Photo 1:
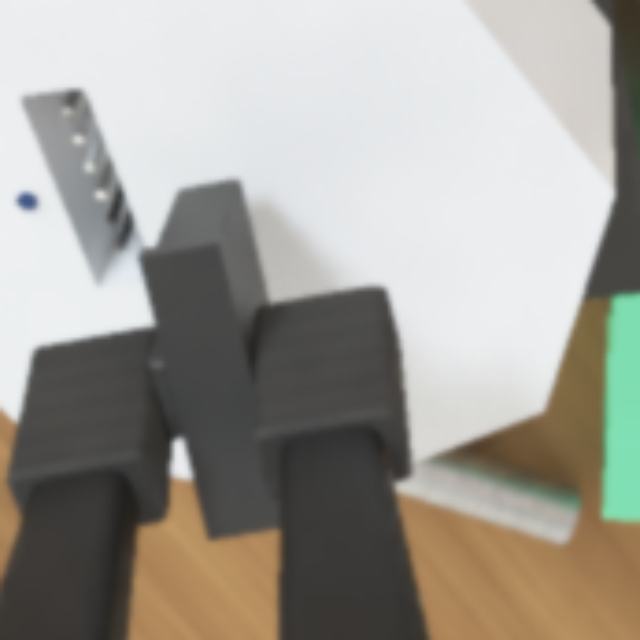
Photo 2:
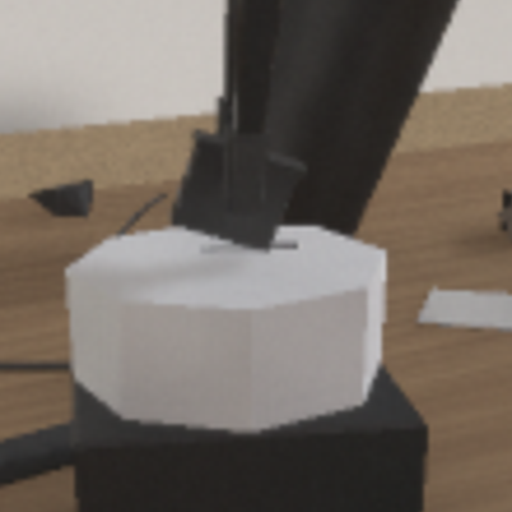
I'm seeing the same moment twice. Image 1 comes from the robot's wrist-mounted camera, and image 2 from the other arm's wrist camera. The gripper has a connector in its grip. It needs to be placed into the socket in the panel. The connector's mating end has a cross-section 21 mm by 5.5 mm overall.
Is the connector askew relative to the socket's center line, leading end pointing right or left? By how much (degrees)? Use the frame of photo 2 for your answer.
21° left

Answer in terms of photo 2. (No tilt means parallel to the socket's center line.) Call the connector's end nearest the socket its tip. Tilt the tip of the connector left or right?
Right

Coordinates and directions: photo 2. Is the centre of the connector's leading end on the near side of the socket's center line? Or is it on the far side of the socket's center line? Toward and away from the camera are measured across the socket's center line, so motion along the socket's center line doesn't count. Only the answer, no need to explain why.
Near side

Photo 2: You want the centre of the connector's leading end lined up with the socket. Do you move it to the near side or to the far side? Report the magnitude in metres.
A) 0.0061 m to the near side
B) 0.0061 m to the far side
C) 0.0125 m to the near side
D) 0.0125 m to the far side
D

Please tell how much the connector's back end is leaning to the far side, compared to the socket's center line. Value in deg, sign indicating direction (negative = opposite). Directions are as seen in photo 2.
-6
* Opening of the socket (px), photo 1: x=91, y=192
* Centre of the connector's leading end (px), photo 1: x=236, y=301
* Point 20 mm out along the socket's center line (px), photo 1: x=30, y=360
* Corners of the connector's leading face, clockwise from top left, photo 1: x=174, y=187, x=240, y=175, x=296, y=411, x=231, y=422
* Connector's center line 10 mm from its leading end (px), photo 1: x=224, y=349
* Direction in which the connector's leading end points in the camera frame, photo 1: [0.06, -0.23, 0.97]
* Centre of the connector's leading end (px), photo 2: x=218, y=234
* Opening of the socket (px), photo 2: x=250, y=246
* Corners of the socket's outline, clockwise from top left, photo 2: x=199, y=246, x=297, y=240, x=302, y=247, x=202, y=253
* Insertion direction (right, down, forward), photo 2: [0.04, 0.90, 0.43]
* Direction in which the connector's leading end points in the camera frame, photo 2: [-0.31, 0.79, 0.52]
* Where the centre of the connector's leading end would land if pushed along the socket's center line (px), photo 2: x=218, y=263
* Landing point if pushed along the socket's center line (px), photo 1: x=247, y=252
